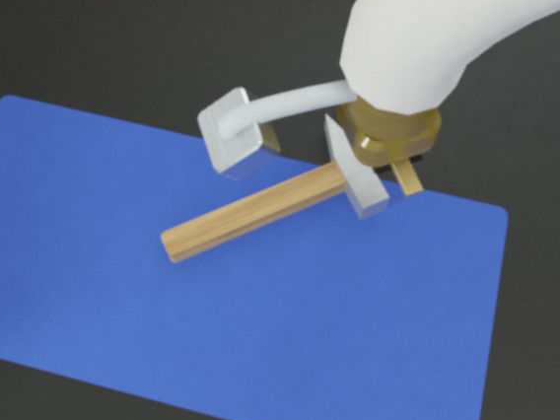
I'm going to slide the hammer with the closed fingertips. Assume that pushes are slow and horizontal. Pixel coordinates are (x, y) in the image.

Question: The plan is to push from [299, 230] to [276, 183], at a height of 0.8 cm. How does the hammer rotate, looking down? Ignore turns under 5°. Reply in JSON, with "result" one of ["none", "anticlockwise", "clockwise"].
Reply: {"result": "clockwise"}
